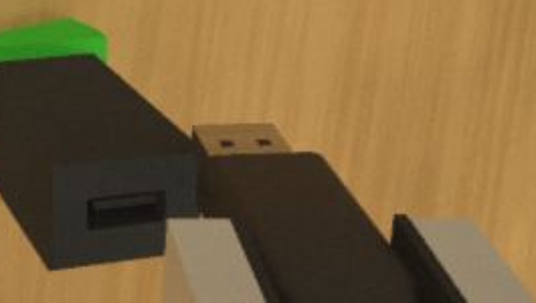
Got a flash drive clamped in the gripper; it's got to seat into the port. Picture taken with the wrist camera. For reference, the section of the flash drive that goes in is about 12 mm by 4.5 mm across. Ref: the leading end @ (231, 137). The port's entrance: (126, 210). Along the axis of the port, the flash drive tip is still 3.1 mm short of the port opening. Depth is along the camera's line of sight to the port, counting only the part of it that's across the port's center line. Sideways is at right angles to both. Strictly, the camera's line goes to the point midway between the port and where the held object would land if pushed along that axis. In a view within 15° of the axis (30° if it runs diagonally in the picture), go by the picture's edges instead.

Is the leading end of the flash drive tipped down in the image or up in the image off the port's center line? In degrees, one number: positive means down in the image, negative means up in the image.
-11
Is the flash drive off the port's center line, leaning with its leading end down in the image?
no
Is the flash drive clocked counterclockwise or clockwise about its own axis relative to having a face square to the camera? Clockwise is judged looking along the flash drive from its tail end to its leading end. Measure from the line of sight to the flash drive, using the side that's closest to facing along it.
clockwise
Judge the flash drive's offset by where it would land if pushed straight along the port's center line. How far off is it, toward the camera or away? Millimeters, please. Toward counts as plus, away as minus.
-2.4 mm
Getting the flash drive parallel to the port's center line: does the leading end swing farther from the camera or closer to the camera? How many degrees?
closer, 2 degrees
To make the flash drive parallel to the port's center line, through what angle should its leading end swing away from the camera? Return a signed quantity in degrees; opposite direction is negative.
-2
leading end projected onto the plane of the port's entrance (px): (221, 128)
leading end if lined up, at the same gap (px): (135, 219)
